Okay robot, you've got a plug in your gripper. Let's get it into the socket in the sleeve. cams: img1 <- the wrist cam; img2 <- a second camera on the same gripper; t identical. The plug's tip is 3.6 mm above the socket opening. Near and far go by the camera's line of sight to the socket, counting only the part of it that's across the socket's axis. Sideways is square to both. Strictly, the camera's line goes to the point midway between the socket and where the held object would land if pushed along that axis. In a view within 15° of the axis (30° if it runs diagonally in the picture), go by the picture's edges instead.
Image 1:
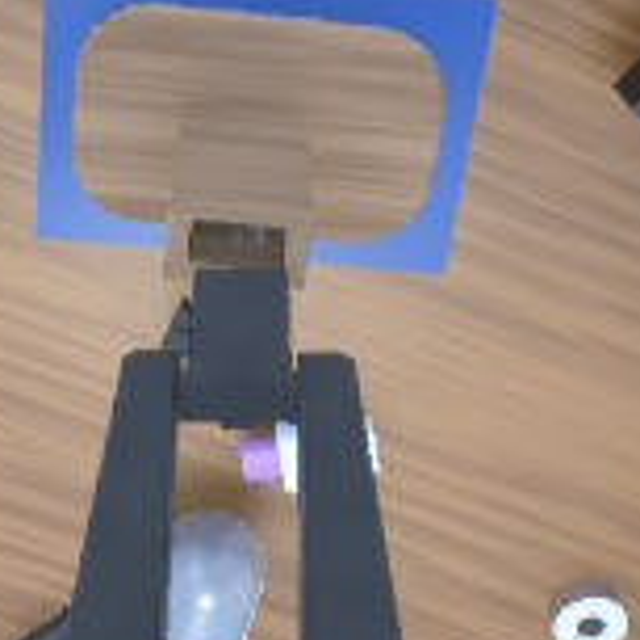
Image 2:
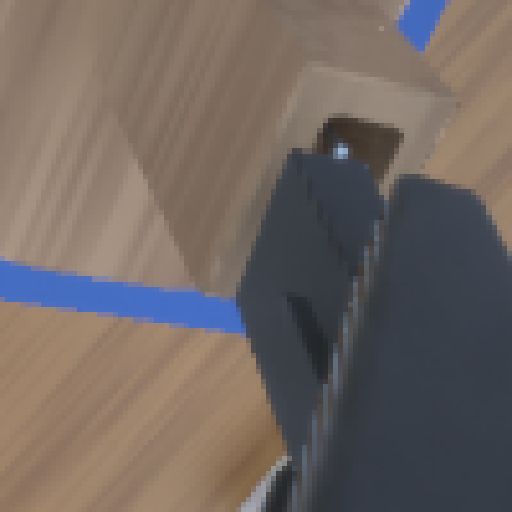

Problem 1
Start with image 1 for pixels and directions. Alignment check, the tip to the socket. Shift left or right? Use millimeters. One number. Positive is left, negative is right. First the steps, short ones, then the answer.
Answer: Tip at (241, 283), socket at (237, 245)
Gap along the axis ≈ 3.6 mm
Pushed straight in, it lands at (241, 270)
Its miss has a component of 4.2 px right
Scale that way ≈ 7.7 px/mm
Offset = 4.2 / 7.7 = 0.5 mm
=> 0.5
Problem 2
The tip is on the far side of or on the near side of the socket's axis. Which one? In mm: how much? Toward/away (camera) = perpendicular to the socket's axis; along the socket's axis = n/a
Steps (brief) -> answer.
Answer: Image 1: tip at (241, 283), socket at (237, 245)
Image 2: tip at (298, 231), socket at (331, 200)
Let g be the gap along the axis, d the offset away from image 1's camera, and s the offset to the right in image 1
s ≈ 0.5 mm
In image 1 it looks 4.9 mm out along the axis: 0.46 g + 0.89 d = 4.9
In image 2 it looks 0.5 mm out along the axis: 0.64 g - 0.56 d + 0.53 s = 0.5
Solving: g = 3.6 mm, d = 3.7 mm
=> 3.7 mm to the far side
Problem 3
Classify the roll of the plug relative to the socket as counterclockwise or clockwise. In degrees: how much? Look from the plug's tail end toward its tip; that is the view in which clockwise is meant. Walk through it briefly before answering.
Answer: Across its tip, its midline runs from (194, 282) to (288, 284)
Matched to the socket, that would run from (194, 279) to (287, 287)
So it's rolled about 5° counterclockwise
=> 5° counterclockwise
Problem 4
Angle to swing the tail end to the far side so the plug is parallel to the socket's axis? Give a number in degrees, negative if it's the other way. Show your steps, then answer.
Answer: Tip at (241, 283)
20 mm back along its center line: (238, 386)
If it were straight, that would be at (239, 372)
The difference has a component of 14.9 px to the far side
At about 7.51 px/mm, that's 14.9 / 7.51 = 2.0 mm
Its tail end leans asin(2.0 / 20) = 6° that way, so its tip points to the near side
=> -6
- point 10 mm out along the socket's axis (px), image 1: (236, 283)
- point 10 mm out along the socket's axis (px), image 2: (386, 286)
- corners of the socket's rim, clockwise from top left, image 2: (329, 111), (408, 130), (332, 282), (255, 269)
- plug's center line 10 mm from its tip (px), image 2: (337, 321)
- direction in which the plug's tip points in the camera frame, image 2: [-0.27, -0.50, 0.82]
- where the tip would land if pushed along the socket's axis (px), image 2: (280, 201)
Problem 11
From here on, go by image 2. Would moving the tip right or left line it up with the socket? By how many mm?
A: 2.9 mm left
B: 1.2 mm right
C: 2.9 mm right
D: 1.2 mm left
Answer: C
